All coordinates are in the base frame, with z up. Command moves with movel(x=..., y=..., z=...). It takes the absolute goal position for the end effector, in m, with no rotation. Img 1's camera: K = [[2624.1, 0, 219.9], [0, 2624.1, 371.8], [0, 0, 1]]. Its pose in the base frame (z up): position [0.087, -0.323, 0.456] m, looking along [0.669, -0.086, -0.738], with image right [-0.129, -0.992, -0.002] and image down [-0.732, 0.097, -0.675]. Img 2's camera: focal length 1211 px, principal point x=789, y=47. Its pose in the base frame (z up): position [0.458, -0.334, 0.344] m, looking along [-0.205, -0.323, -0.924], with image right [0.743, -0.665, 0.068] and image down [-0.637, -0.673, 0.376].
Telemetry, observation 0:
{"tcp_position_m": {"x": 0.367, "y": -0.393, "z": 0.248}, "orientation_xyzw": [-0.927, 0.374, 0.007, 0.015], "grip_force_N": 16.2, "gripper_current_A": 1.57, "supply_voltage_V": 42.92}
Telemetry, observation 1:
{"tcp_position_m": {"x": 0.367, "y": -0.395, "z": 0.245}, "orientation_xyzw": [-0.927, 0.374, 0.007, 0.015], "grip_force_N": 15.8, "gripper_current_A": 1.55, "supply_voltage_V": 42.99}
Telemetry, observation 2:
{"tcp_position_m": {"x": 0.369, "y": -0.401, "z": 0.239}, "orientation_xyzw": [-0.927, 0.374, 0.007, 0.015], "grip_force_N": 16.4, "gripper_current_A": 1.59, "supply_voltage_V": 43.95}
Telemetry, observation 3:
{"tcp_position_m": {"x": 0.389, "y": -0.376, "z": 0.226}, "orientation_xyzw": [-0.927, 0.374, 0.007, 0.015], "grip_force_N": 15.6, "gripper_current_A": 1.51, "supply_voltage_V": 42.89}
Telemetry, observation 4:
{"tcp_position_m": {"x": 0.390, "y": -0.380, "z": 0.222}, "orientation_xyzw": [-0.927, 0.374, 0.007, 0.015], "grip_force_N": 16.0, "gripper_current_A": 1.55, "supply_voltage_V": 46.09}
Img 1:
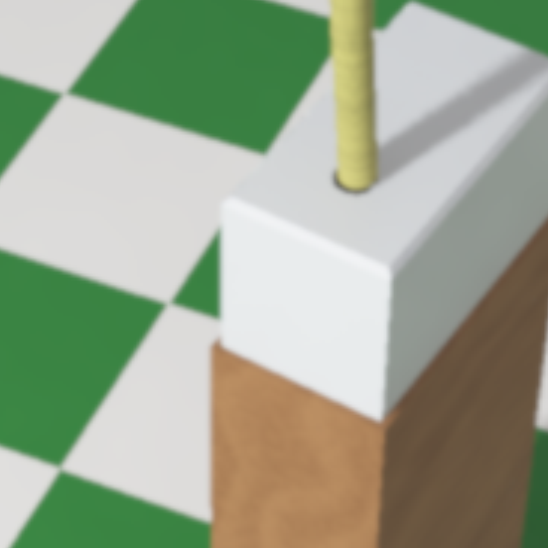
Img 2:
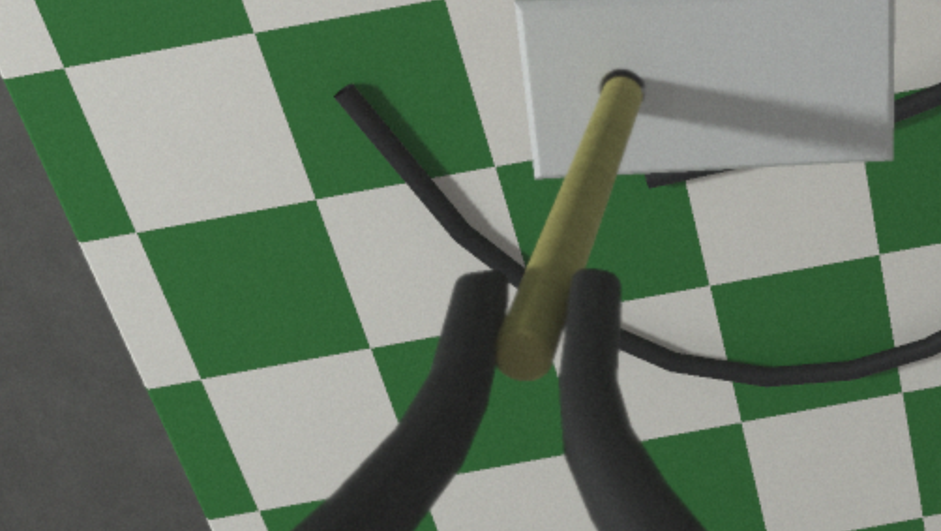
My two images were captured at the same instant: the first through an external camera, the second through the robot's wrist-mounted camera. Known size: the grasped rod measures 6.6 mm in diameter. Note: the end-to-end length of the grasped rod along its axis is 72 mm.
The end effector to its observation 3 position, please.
movel(x=0.389, y=-0.376, z=0.226)
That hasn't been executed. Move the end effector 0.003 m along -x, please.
movel(x=0.387, y=-0.380, z=0.222)
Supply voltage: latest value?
46.09 V
